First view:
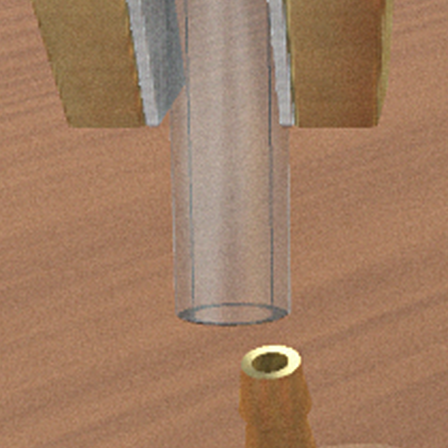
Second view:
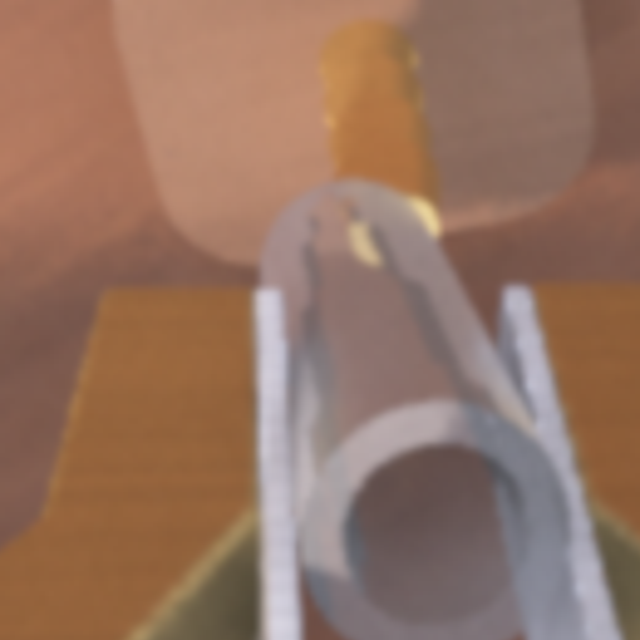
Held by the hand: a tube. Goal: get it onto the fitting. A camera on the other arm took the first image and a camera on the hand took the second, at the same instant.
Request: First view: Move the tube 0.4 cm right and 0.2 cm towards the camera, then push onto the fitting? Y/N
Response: No. Tilt the tube's rear end 5.7° left and 19.4° towards the camera, pivoting on its leading end. Then make that move, and push it straight on.
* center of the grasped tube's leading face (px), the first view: (233, 313)
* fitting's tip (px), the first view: (270, 362)
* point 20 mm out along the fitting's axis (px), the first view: (253, 211)
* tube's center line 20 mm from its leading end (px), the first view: (230, 141)
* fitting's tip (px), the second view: (394, 231)
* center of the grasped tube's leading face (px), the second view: (349, 266)
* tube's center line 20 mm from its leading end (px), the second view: (377, 353)
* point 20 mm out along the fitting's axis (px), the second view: (420, 400)
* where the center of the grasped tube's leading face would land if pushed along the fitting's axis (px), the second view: (343, 220)
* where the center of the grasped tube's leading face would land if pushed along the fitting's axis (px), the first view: (238, 356)
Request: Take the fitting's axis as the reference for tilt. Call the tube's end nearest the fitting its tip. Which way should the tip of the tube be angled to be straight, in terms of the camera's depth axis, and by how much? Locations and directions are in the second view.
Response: Toward the camera, 19.8°
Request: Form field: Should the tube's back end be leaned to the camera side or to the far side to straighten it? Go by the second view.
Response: The back end should be leaned 19.8° to the far side.
